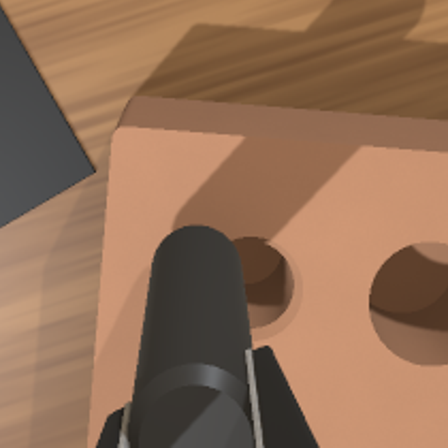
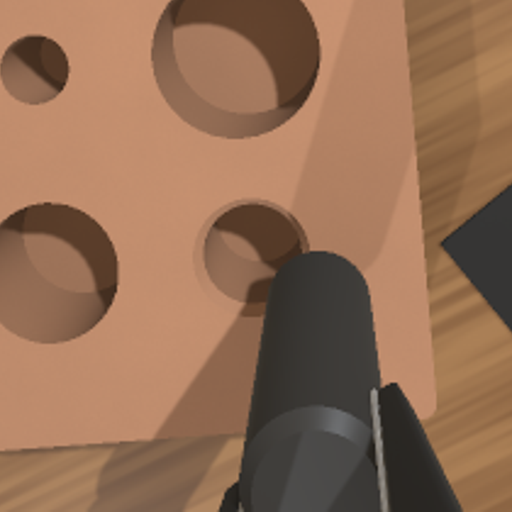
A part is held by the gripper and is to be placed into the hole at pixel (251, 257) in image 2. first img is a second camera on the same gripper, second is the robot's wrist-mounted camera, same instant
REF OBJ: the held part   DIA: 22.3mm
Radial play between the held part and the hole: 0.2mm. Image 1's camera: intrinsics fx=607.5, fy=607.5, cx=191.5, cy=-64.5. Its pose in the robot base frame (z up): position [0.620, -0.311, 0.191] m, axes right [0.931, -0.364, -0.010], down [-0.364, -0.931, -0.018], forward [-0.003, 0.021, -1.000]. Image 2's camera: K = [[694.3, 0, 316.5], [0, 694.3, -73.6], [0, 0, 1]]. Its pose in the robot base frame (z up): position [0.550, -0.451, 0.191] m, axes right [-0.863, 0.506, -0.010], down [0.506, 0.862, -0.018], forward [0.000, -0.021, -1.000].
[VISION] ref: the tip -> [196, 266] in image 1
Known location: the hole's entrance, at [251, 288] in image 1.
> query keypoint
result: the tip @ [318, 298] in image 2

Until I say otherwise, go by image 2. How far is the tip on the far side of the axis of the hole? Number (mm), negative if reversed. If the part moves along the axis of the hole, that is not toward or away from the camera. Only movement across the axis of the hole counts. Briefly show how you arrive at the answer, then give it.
Image 2: tip at [318, 298], hole at [251, 257]
Image 1: tip at [196, 266], hole at [251, 288]
Let g be the gap along the axis, d the offset away from image 2's camera, and s the offset to the right in image 2
s ≈ 15.8 mm
In image 2 it looks 4.7 mm out along the axis: 0.42 g + 0.9 d - 0.1 s = 4.7
In image 1 it looks -6.5 mm out along the axis: 0.49 g - 0.79 d - 0.36 s = -6.5
Solving: g = 5.5 mm, d = 4.4 mm
Answer: 4.4
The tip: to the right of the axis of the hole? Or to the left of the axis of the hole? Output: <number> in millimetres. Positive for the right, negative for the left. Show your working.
Tip at [318, 298], hole at [251, 257]
Gap along the axis ≈ 5.5 mm
Pushed straight in, it lands at [319, 285]
Its miss has a component of 70.2 px to the right
Scale that way ≈ 4.43 px/mm
Offset = 70.2 / 4.43 = 15.8 mm
Answer: 15.8
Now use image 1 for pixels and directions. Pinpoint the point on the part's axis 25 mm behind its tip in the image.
[196, 329]
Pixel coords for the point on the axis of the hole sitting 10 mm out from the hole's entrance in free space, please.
[254, 312]
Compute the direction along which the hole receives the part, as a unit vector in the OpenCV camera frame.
[0.01, 0.02, 1.00]
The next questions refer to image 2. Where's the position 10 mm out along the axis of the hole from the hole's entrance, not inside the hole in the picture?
[246, 279]
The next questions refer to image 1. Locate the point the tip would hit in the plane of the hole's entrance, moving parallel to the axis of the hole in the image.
[196, 255]
